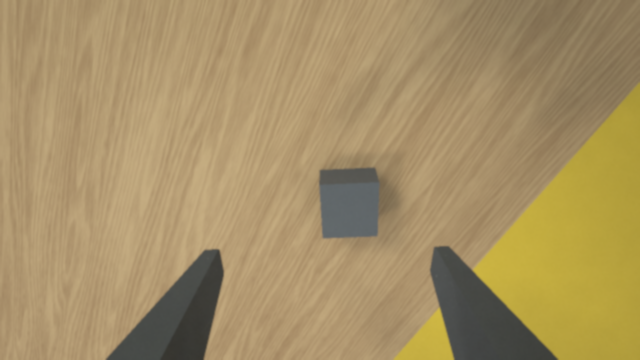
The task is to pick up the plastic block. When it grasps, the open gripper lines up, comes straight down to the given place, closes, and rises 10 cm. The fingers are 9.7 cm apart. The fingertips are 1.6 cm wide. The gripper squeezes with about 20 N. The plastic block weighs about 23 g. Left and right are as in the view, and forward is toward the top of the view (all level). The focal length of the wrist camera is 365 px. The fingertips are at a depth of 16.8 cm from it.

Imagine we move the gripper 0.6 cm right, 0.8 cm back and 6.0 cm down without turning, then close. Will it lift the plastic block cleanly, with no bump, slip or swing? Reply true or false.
true

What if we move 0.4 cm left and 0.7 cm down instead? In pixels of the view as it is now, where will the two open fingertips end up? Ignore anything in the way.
[217, 251] and [420, 248]

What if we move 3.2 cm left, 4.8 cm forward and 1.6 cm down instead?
[142, 152] and [364, 149]

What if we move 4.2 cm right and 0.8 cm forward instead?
[313, 248] and [528, 245]
